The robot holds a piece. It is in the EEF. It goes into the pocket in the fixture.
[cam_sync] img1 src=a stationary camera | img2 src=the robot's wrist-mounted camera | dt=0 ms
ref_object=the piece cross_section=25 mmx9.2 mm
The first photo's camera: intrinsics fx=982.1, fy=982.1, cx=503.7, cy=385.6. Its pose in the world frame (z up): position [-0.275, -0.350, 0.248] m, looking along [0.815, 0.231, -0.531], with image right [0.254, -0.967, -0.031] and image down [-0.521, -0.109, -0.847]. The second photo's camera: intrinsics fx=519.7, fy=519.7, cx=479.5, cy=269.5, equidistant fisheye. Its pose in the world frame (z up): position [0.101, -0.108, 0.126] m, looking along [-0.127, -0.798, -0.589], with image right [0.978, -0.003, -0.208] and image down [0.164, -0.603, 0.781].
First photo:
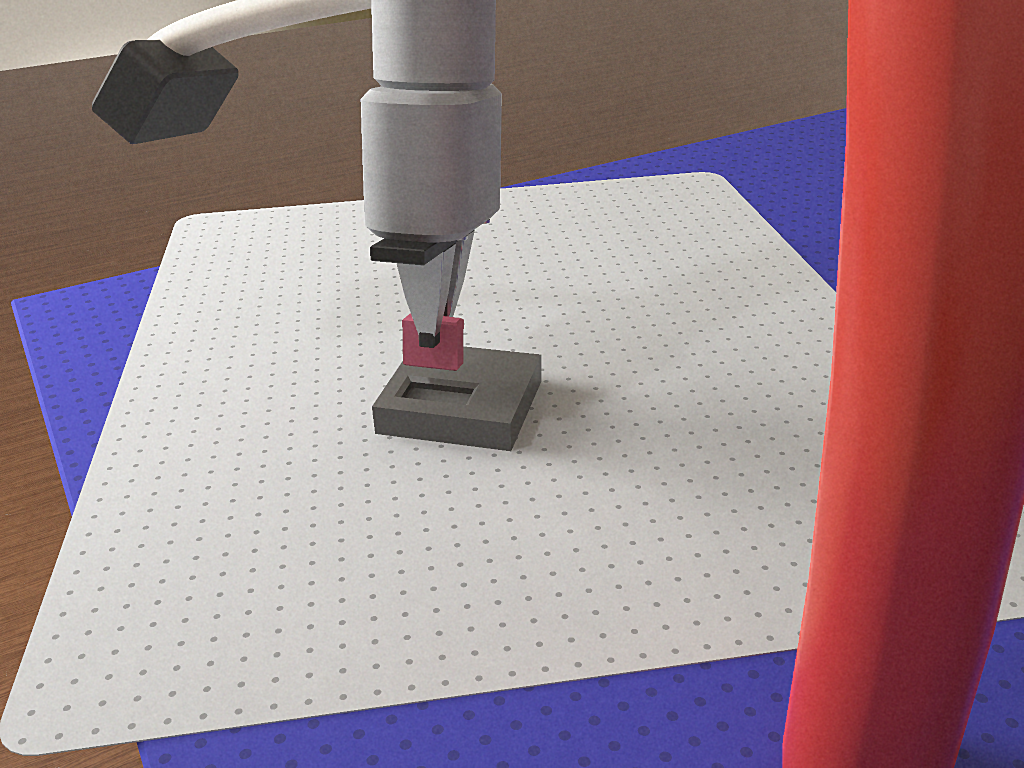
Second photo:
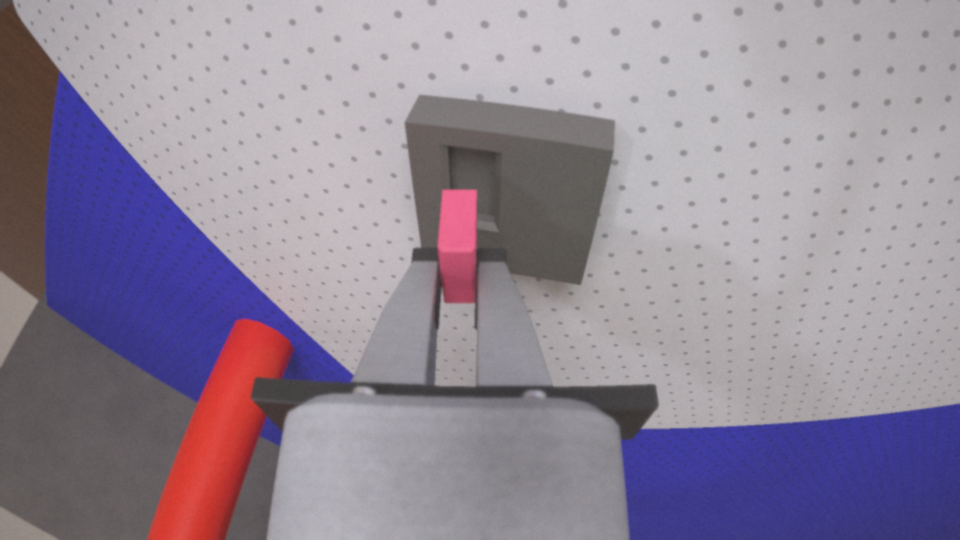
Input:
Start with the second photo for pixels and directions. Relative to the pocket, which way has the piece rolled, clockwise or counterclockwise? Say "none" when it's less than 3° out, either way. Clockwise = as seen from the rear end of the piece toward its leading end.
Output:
none
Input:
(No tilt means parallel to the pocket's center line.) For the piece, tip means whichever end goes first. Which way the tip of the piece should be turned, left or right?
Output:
It should be turned to the right.
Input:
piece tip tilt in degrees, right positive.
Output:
-10.9
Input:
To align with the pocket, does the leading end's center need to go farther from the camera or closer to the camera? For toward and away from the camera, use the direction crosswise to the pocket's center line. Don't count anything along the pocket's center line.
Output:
Farther
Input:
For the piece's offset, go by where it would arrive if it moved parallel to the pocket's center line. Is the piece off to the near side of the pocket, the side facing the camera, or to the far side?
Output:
near
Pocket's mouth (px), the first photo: x=437, y=389
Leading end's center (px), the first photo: x=433, y=365
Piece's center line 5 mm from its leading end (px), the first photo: x=433, y=354
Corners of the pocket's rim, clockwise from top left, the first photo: x=410, y=377, x=474, y=385, x=464, y=402, x=399, y=394
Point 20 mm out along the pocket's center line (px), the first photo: x=434, y=351
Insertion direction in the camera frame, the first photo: [0.03, 0.85, 0.53]
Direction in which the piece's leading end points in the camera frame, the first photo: [-0.02, 0.93, 0.36]
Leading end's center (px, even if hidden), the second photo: x=461, y=218
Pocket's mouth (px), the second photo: x=470, y=191
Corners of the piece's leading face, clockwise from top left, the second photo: x=446, y=190, x=473, y=190, x=474, y=244, x=450, y=243
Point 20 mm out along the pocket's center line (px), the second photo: x=455, y=239
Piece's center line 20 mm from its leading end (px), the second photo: x=458, y=273
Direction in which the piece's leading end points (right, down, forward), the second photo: [0.01, -0.80, 0.60]
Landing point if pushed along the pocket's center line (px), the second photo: x=470, y=189
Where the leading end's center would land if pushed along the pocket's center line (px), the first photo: x=435, y=389
